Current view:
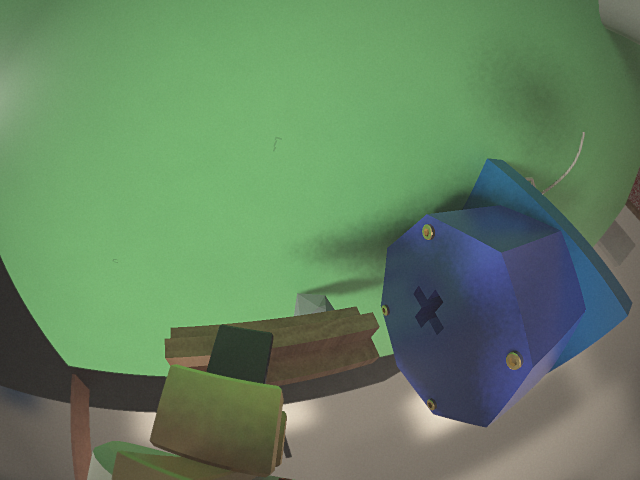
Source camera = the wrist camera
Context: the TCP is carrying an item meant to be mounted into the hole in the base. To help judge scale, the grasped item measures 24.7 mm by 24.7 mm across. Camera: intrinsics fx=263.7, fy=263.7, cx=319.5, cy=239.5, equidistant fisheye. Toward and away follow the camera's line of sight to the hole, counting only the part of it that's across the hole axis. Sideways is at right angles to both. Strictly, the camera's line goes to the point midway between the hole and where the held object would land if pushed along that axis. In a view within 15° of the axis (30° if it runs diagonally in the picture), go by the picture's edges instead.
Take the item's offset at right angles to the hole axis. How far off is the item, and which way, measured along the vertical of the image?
1 mm toward the bottom
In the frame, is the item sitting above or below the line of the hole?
Below
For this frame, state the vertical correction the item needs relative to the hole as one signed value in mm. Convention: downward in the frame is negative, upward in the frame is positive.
+1 mm
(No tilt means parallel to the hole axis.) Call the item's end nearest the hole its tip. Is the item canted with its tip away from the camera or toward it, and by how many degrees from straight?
Tip away from the camera, 8°
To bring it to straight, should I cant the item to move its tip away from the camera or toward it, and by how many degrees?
Tip toward the camera, 8°
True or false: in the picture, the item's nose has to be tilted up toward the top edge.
True
